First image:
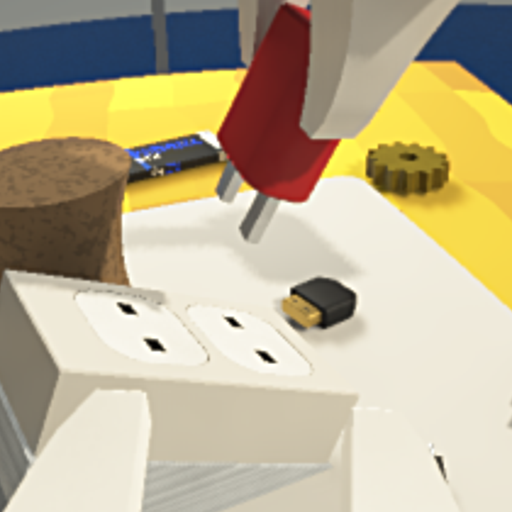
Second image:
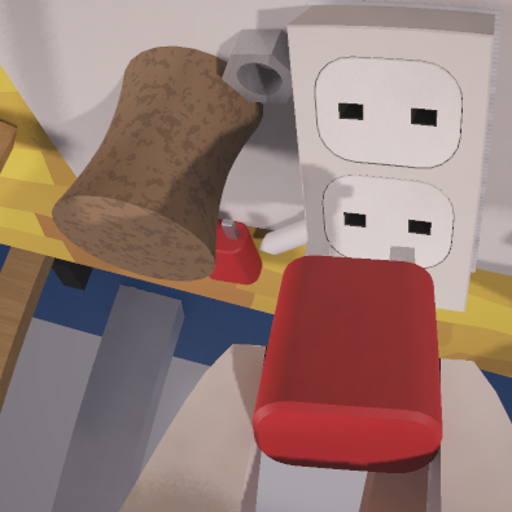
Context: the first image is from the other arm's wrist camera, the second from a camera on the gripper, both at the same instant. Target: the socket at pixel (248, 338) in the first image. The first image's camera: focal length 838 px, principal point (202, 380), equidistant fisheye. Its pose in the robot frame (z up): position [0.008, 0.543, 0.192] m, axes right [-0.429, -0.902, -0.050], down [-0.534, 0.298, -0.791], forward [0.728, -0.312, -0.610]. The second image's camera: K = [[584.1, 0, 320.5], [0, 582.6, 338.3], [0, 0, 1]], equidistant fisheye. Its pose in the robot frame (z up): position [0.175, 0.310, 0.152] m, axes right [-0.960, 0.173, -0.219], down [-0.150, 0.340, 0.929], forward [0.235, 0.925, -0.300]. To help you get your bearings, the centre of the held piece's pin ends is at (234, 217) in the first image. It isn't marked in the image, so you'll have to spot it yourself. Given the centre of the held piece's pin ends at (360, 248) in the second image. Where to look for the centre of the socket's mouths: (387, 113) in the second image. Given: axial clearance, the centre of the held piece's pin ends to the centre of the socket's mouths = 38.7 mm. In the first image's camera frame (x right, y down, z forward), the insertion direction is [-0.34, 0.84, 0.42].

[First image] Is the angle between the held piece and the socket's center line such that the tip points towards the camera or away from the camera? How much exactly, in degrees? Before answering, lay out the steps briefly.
If it were straight, the held piece would be seen about 77° from end-on
It's seen about 68° from end-on
Its tail end leans 77 - 68 = 9° towards the camera, so its tip points away from the camera
So: 9° away

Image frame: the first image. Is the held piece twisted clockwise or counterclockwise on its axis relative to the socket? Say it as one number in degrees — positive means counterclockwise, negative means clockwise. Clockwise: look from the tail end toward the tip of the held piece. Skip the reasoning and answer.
-4

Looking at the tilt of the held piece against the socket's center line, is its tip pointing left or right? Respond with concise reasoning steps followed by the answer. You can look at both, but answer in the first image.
Tip at (234, 217)
30 mm back along its center line: (280, 129)
If it were straight, that would be at (271, 122)
The difference has a component of 10.6 px right
At about 3.58 px/mm, that's 10.6 / 3.58 = 3.0 mm
Its tail end leans asin(3.0 / 30) = 6° that way, so its tip points left
So: Left

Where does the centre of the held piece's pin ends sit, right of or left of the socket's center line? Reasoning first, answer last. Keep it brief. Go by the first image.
Tip at (234, 217), socket at (248, 338)
Gap along the axis ≈ 38.7 mm
Pushed straight in, it lands at (189, 331)
Its miss has a component of 57.3 px left
Scale that way ≈ 3.19 px/mm
Offset = 57.3 / 3.19 = 18.0 mm
So: Left

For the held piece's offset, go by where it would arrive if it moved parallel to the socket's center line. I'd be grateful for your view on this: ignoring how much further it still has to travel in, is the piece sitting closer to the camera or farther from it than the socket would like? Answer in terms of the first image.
closer

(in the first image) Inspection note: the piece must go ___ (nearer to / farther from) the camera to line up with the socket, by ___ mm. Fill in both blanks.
Farther from, 13.4 mm
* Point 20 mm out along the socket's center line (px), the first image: (272, 284)
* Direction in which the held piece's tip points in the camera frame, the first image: [-0.40, 0.73, 0.55]
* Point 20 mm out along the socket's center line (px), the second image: (373, 142)
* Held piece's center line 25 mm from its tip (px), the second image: (356, 313)
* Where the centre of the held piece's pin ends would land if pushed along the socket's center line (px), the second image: (387, 178)

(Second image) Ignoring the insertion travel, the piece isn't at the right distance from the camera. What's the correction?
Bring it closer to the camera.
